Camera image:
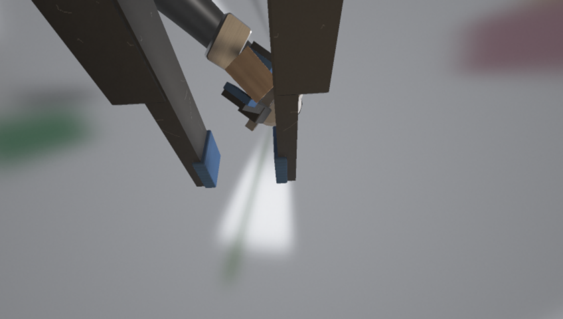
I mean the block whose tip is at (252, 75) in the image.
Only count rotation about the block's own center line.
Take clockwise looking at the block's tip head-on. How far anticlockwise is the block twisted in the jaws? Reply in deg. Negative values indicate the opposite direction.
-12.0

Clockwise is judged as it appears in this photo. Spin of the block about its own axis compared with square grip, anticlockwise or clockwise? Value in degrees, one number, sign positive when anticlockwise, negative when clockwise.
-12.0

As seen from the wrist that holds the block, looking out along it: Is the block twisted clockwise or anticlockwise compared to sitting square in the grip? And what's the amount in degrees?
12.0° anticlockwise
